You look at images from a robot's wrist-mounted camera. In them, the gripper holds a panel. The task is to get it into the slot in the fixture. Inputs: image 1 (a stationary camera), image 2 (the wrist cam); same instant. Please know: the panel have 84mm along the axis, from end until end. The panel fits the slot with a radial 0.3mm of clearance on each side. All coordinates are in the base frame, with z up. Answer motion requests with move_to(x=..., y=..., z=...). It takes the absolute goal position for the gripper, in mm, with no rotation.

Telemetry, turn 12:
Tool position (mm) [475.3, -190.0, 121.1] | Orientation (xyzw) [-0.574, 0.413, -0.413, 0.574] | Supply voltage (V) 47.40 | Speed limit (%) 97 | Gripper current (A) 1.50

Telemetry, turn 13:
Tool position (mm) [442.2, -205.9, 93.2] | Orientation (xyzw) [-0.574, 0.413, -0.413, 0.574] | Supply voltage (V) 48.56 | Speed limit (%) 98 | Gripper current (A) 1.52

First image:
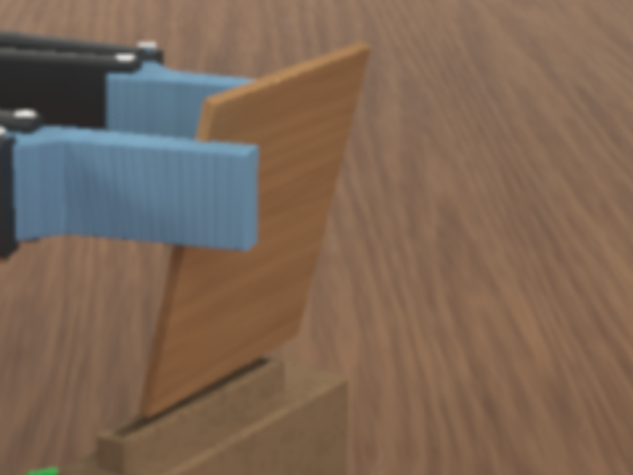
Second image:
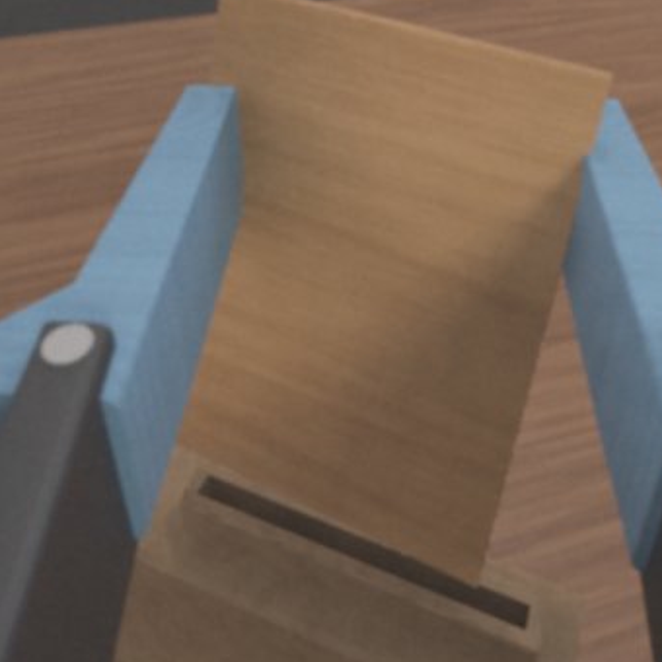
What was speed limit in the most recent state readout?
98%
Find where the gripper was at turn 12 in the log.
[475.3, -190.0, 121.1]
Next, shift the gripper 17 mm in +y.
move_to(x=442.2, y=-188.9, z=93.2)
